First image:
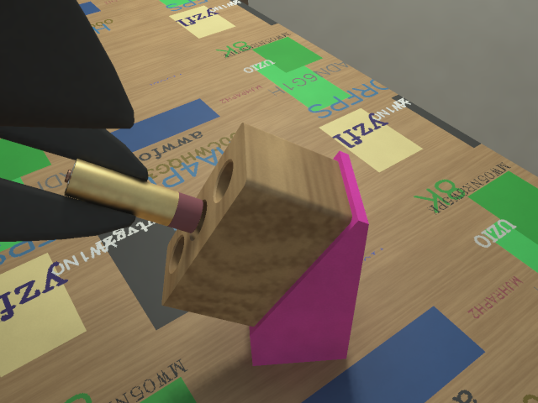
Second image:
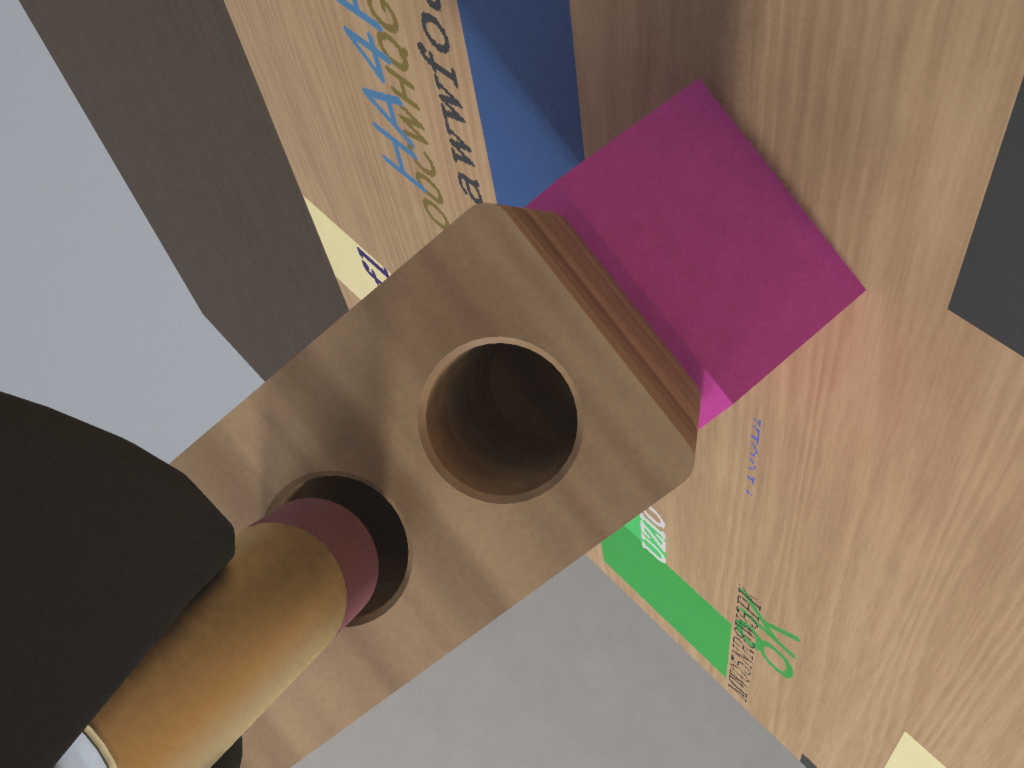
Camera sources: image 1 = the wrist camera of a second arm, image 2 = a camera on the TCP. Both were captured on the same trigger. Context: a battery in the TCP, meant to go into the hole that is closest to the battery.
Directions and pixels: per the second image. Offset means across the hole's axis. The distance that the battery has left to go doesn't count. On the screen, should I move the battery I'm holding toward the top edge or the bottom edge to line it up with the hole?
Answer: top

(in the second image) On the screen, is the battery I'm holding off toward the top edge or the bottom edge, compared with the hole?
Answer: bottom

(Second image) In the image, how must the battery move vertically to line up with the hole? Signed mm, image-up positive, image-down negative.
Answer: +1 mm

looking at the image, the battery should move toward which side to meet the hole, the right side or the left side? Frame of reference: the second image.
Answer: the right side
